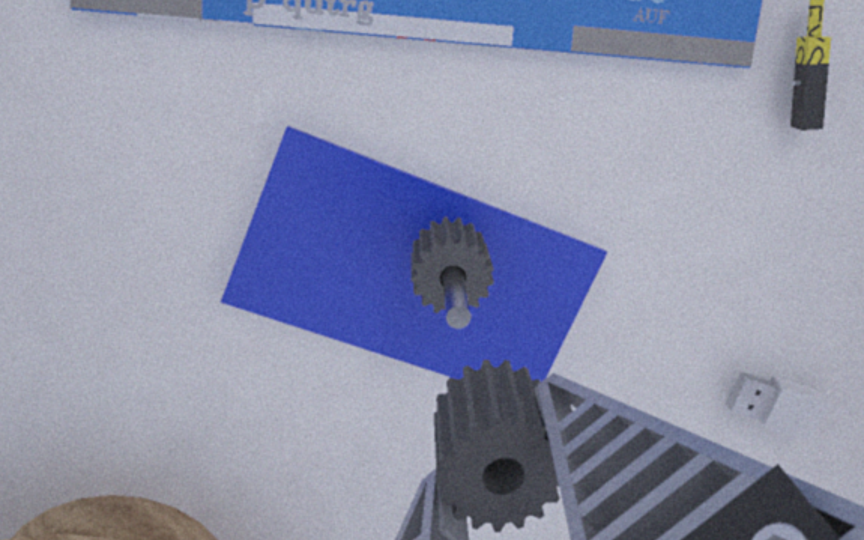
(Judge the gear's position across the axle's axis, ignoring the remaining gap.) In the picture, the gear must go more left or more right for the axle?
More left

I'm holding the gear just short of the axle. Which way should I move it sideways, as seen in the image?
Left.

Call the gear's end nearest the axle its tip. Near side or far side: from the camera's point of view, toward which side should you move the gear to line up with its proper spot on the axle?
Near side

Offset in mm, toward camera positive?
-5 mm

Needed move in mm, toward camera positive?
5 mm
